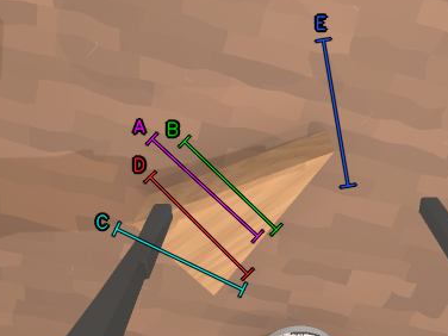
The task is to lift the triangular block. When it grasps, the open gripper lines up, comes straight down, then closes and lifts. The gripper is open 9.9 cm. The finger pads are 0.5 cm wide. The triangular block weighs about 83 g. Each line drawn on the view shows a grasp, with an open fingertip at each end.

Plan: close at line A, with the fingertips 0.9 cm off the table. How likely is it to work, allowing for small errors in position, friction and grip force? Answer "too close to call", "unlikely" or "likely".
likely
